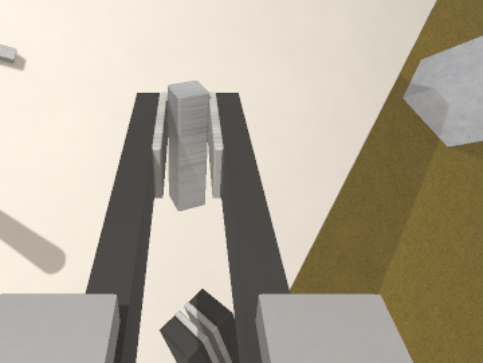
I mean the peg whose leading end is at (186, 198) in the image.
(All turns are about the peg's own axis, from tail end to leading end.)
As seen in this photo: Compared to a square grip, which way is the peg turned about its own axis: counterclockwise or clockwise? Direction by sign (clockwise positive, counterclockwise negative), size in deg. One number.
-22
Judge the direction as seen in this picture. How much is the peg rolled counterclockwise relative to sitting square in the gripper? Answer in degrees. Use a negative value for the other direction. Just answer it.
22
